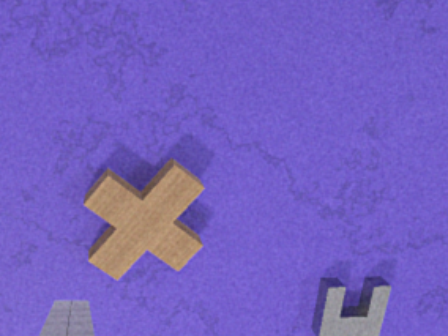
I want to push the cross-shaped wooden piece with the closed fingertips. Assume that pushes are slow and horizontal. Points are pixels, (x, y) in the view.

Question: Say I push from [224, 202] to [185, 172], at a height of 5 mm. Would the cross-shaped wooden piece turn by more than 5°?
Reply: Yes.
